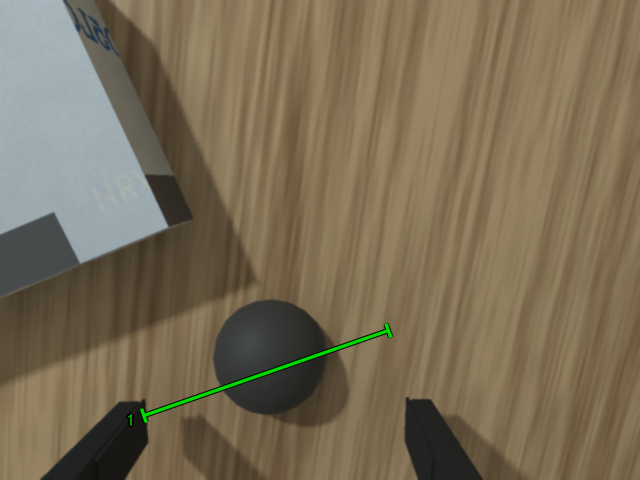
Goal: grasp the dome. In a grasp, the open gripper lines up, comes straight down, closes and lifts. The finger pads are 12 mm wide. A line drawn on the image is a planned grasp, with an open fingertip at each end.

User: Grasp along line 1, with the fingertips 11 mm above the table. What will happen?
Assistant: It slips out of the fingers as they lift.
